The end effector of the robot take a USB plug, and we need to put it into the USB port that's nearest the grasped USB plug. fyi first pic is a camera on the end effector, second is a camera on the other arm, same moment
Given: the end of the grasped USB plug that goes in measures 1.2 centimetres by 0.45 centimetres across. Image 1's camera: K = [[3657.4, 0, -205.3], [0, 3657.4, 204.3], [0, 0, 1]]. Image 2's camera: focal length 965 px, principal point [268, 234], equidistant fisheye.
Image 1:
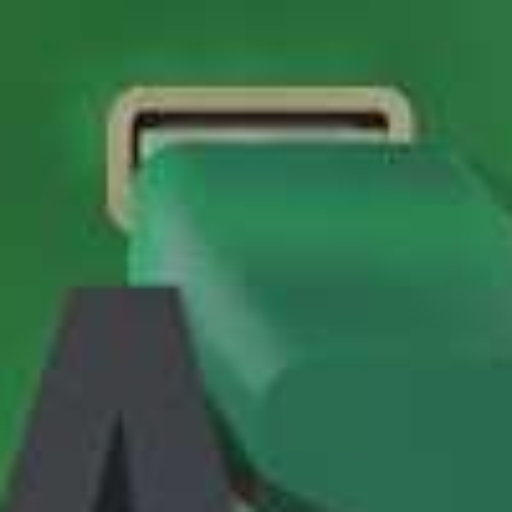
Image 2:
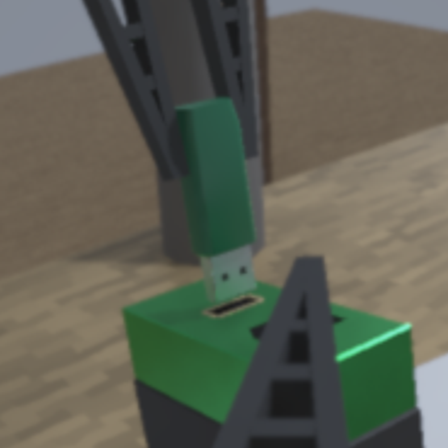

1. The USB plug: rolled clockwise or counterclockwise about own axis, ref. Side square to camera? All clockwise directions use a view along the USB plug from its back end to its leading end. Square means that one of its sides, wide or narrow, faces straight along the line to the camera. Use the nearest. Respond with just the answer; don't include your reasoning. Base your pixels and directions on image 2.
Counterclockwise
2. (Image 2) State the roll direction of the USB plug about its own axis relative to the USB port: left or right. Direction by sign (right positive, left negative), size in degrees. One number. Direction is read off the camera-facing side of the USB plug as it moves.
0.0
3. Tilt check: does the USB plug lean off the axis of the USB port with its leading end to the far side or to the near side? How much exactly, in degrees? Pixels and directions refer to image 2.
Far side, 0.3°
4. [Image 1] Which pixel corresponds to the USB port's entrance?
[259, 160]
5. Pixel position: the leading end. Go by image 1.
[262, 173]
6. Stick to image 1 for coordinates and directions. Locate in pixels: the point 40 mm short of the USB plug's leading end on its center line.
[401, 398]
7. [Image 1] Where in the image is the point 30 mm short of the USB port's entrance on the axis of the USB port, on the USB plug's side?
[350, 314]
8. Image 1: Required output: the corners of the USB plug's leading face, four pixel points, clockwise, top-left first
[140, 128], [387, 128], [384, 218], [138, 219]
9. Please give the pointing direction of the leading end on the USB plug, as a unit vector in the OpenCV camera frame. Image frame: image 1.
[-0.01, -0.22, 0.97]
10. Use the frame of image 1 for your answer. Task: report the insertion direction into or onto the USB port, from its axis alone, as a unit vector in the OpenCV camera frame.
[0.00, -0.22, 0.97]
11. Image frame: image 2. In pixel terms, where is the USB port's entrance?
[233, 306]
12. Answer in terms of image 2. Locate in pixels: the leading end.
[232, 294]
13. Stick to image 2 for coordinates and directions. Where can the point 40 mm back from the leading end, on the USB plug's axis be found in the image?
[207, 133]
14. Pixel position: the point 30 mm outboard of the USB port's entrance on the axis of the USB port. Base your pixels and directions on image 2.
[215, 187]
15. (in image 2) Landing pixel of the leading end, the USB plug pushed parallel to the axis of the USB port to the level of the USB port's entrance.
[233, 305]
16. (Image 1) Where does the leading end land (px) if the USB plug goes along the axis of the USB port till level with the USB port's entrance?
[255, 160]
